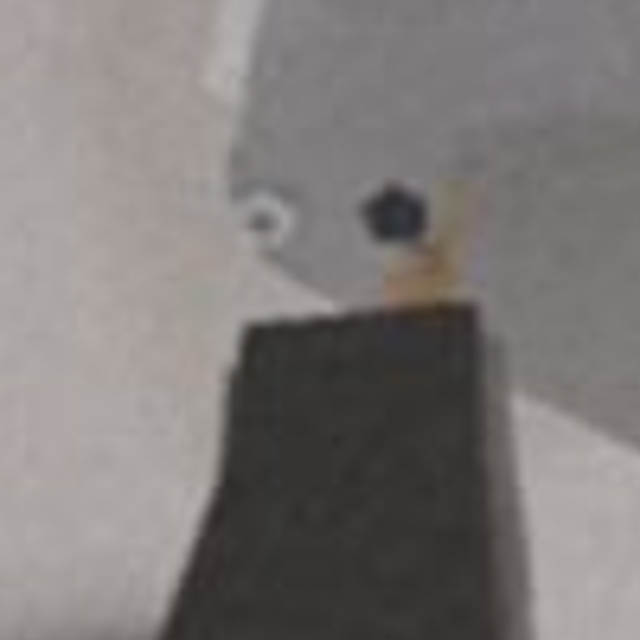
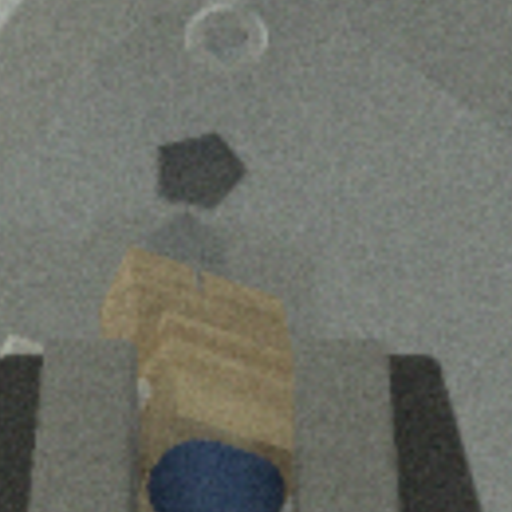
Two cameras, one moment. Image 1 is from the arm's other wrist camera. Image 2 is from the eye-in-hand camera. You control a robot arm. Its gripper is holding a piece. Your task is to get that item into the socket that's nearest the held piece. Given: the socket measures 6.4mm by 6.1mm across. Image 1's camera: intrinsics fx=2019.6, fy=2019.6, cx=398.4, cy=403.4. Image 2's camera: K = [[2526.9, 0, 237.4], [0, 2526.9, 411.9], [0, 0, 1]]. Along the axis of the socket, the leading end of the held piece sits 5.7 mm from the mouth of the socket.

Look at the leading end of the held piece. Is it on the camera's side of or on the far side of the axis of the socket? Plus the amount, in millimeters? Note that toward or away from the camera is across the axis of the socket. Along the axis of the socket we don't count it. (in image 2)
far side, 2.2 mm
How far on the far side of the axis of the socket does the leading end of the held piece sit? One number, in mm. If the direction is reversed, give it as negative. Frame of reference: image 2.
2.2
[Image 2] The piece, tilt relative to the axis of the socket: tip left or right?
left
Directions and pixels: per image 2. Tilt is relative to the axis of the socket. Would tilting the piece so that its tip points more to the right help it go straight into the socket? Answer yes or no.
yes
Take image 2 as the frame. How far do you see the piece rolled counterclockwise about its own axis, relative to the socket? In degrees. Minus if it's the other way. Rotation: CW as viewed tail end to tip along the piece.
13
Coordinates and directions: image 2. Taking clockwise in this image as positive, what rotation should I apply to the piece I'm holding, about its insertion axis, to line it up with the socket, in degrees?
+13°
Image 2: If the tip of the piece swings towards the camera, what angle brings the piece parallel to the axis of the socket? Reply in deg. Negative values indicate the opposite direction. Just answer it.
4
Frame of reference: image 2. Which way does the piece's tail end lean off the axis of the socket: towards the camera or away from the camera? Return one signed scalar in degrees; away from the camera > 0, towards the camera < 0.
-4
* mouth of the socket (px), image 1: (395, 217)
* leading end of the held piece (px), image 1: (420, 264)
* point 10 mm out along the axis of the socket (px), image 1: (390, 285)
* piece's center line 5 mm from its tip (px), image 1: (413, 296)
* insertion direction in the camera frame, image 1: [0.04, -0.63, 0.78]
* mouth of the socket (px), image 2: (199, 173)
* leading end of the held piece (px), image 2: (182, 246)
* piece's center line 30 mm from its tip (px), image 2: (218, 504)
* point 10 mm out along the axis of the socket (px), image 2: (199, 255)
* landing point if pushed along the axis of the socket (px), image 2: (182, 200)
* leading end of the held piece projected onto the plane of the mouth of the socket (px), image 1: (422, 226)
